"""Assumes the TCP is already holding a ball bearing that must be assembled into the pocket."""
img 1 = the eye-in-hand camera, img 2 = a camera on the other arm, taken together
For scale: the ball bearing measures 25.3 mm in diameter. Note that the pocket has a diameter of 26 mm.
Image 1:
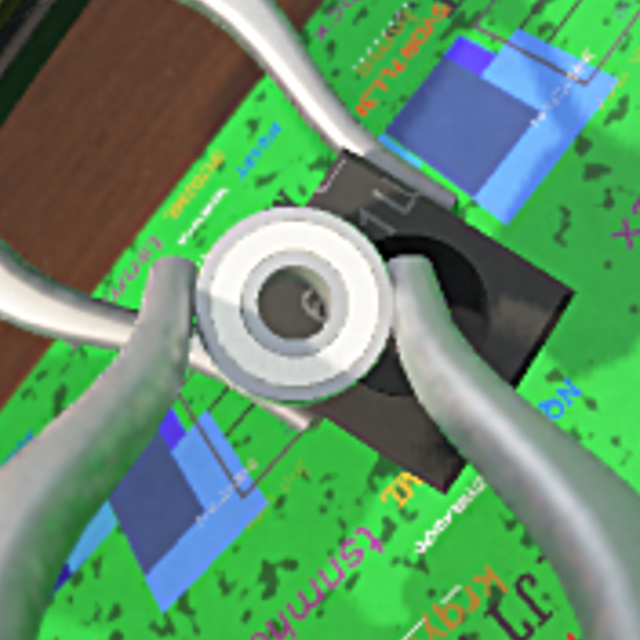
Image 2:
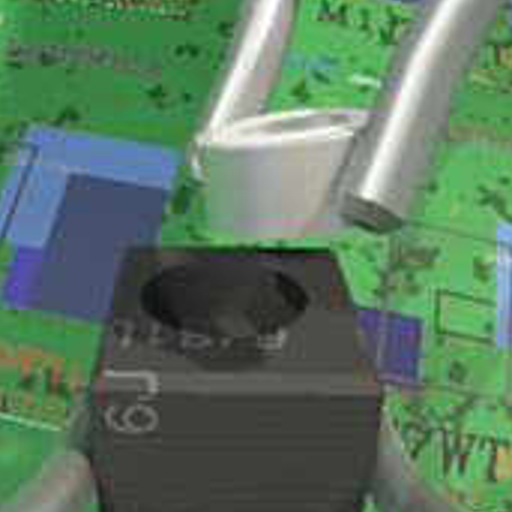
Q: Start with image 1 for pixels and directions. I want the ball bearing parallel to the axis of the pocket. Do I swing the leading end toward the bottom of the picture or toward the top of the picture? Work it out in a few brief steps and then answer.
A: Leading end at (289, 315)
10 mm back along its center line: (294, 303)
If it were straight, that would be at (280, 311)
The difference has a component of 7.2 px toward the top of the picture
At about 7.88 px/mm, that's 7.2 / 7.88 = 0.9 mm
Its back end leans asin(0.9 / 10) = 5° that way, so its leading end points toward the bottom of the picture
=> Up
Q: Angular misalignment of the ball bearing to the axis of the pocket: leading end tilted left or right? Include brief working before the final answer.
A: Leading end at (289, 315)
10 mm back along its center line: (294, 303)
If it were straight, that would be at (280, 311)
The difference has a component of 13.9 px right
At about 7.89 px/mm, that's 13.9 / 7.89 = 1.8 mm
Its back end leans asin(1.8 / 10) = 10° that way, so its leading end points left
=> Left
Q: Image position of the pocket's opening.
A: (408, 315)
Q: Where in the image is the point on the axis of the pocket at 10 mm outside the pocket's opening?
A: (409, 311)
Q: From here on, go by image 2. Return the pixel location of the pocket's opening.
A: (224, 295)
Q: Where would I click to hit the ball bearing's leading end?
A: (305, 206)
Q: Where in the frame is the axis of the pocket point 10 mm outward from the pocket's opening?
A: (225, 234)
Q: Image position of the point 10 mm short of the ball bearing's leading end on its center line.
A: (294, 129)
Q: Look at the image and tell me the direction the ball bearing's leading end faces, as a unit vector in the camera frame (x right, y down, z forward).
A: [0.19, 0.91, 0.37]
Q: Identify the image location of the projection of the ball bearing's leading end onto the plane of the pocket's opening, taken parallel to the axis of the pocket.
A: (296, 339)
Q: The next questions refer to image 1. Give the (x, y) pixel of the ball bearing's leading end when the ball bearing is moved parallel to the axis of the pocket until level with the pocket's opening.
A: (303, 321)
